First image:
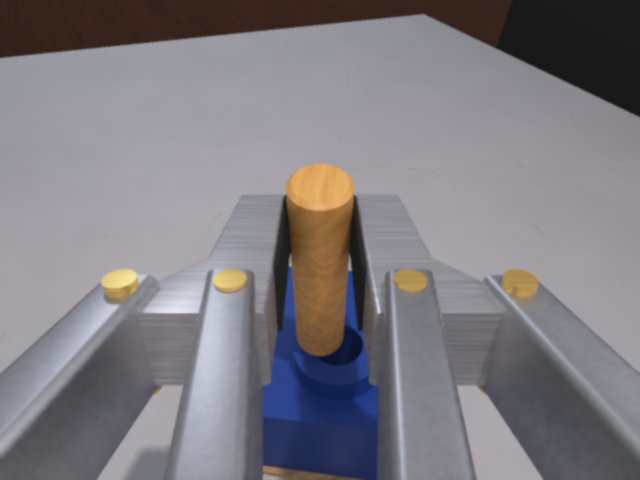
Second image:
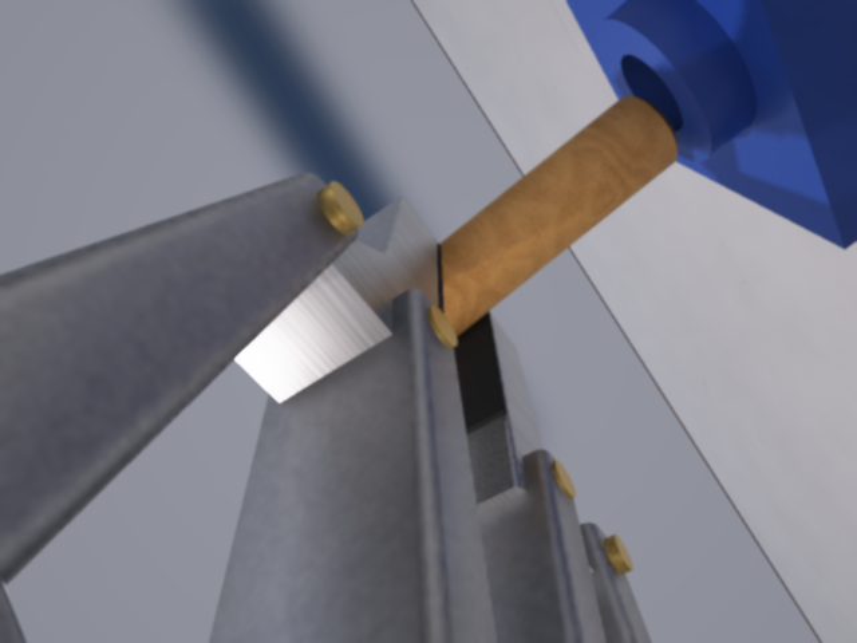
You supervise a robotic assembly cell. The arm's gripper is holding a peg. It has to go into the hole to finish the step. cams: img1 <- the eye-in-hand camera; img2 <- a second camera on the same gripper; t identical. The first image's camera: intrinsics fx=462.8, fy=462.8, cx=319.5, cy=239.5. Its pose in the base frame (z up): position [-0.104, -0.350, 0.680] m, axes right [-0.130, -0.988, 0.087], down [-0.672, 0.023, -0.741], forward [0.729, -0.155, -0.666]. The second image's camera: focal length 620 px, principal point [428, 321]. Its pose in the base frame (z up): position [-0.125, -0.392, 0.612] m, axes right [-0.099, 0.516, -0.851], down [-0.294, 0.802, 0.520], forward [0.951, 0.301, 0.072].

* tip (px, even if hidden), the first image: [319, 336]
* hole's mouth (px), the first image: [338, 344]
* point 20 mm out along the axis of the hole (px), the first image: [335, 295]
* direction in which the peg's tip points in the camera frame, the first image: [0.00, 0.66, 0.75]
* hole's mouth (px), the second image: [651, 93]
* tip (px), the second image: [651, 127]
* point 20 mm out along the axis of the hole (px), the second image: [543, 181]
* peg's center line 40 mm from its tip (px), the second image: [449, 289]
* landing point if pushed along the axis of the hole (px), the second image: [661, 119]
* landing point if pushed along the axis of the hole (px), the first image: [320, 340]
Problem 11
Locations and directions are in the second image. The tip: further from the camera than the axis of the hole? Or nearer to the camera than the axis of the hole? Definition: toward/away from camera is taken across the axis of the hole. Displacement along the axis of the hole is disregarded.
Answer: further
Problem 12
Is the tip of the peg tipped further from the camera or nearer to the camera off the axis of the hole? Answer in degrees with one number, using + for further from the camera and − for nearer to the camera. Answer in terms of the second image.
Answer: 8.5
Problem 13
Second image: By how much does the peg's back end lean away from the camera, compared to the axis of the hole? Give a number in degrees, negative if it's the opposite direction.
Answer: -8.5
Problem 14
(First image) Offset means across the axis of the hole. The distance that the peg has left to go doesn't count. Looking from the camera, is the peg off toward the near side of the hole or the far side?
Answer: Far side
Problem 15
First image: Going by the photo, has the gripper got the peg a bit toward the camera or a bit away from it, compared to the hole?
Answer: A bit away from the camera, 2 mm.
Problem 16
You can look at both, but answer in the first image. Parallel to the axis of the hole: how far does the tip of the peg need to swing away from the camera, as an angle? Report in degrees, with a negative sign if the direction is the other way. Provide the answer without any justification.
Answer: -7.9
